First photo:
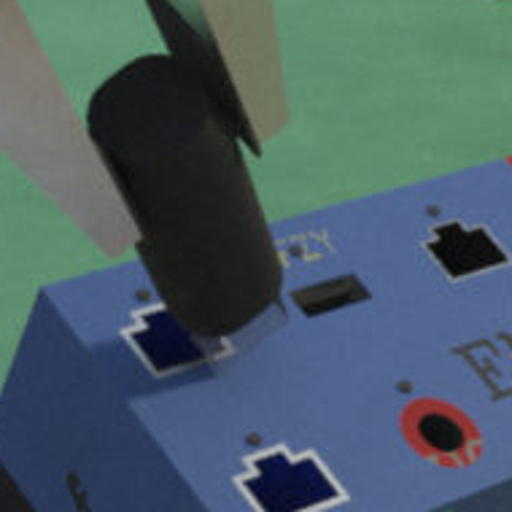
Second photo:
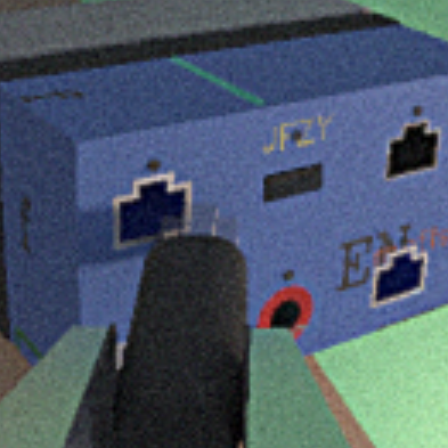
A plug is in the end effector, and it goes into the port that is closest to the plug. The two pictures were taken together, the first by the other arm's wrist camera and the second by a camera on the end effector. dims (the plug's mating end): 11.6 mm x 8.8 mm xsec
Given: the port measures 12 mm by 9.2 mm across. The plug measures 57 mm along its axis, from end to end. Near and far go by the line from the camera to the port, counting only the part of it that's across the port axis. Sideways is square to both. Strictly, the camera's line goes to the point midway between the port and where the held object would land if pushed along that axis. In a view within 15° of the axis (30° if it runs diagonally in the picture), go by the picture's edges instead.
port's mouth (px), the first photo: [178, 342]
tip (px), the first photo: [241, 331]
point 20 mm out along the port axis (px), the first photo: [226, 236]
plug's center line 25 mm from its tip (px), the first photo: [205, 244]
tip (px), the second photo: [201, 234]
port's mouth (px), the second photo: [152, 215]
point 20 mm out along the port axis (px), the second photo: [222, 267]
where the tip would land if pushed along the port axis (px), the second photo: [190, 226]
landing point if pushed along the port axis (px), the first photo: [233, 348]
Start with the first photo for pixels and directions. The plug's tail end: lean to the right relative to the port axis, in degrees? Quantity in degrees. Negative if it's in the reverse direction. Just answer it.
-20.5
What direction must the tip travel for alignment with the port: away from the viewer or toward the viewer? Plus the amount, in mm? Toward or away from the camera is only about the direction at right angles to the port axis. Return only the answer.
3.5 mm toward
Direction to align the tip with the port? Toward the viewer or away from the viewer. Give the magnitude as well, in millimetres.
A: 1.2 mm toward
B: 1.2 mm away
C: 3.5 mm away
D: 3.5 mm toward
D
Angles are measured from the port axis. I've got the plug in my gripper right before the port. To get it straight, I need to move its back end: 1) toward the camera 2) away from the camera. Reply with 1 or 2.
2
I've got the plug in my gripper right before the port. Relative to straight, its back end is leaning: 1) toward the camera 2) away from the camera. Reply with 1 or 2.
1
